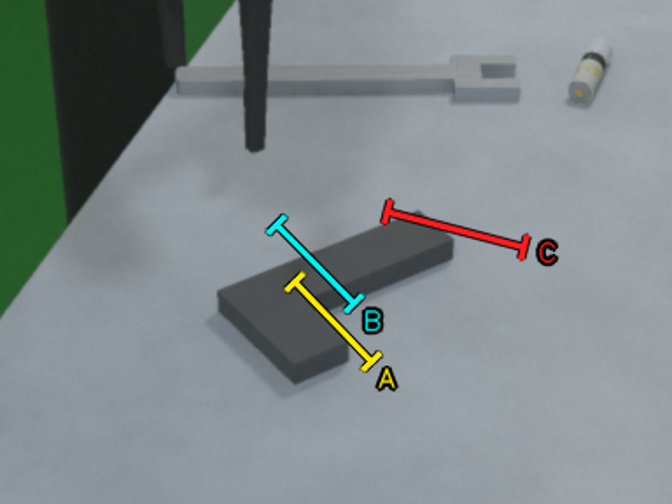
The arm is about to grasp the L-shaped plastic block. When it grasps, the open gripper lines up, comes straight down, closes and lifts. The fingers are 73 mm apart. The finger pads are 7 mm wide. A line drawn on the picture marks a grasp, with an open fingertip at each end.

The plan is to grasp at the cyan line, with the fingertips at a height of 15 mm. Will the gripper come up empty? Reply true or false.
true
